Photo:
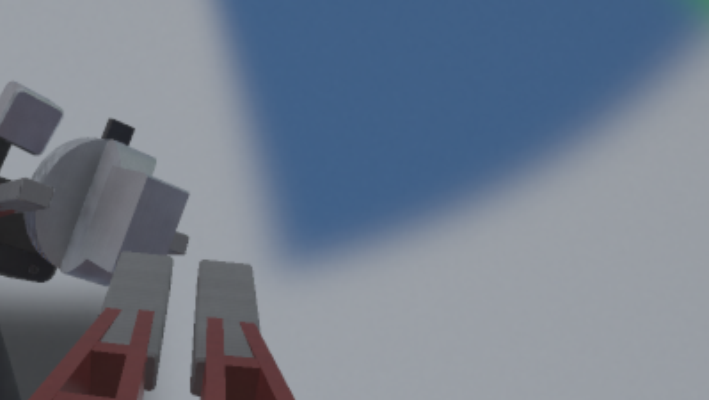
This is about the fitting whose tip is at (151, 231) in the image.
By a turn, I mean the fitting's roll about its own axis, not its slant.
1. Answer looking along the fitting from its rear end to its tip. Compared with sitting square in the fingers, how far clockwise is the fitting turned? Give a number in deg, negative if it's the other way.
-1
